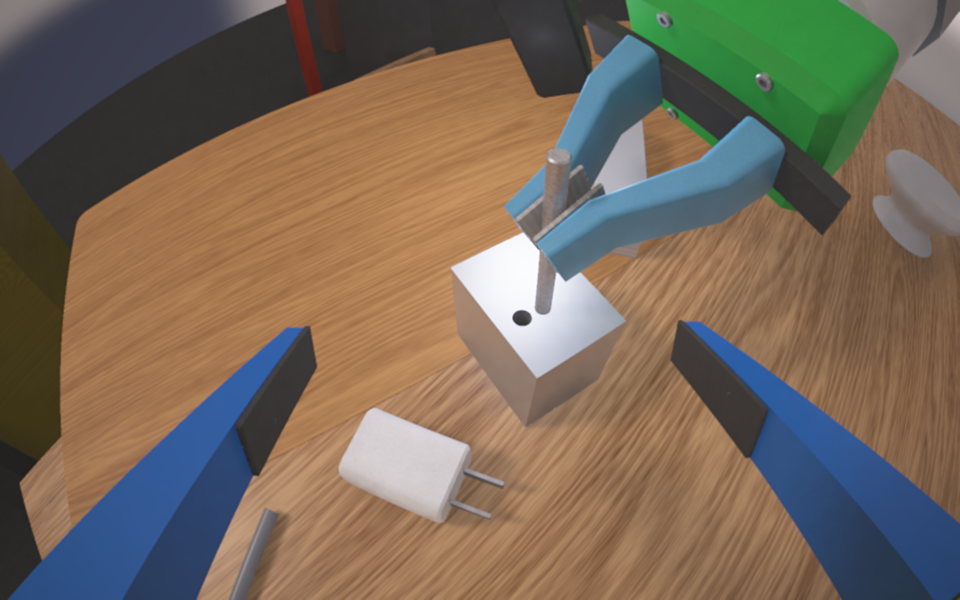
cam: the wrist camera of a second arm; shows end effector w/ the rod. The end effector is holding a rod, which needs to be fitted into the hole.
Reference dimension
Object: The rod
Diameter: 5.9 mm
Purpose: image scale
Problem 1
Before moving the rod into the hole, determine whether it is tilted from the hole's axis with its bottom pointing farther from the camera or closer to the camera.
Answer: Farther

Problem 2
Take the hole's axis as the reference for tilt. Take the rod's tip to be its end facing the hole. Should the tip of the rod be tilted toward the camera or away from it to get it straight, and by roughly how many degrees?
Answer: Toward the camera, 3°

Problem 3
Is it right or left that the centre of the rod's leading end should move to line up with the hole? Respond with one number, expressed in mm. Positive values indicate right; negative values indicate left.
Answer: -6.4

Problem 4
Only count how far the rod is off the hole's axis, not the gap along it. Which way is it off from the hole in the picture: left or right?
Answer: Right

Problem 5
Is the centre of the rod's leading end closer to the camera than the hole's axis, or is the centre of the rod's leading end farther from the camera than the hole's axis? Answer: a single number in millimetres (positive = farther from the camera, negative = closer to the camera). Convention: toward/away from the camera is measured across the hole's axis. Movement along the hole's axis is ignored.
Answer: 4.9

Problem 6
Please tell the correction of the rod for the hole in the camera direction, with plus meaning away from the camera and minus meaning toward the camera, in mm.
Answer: -4.9 mm

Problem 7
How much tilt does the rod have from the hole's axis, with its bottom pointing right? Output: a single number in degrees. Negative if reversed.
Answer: 2

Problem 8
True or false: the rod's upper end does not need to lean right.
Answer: false

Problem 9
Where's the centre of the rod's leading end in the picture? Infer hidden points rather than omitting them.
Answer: (542, 308)

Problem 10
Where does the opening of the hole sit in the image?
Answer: (522, 317)

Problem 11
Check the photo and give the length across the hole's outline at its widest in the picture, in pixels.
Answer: 20

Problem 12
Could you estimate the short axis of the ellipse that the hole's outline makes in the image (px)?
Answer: 17

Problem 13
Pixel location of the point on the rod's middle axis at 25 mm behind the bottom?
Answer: (547, 264)

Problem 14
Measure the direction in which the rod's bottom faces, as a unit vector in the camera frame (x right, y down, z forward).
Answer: [0.06, 0.54, 0.84]

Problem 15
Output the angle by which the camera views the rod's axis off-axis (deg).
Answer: 32

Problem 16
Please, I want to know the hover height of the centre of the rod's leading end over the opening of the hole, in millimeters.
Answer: 0.3

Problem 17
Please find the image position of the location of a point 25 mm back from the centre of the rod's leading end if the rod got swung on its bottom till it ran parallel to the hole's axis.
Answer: (550, 260)

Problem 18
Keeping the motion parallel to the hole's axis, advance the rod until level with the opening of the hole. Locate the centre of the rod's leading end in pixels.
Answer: (542, 309)
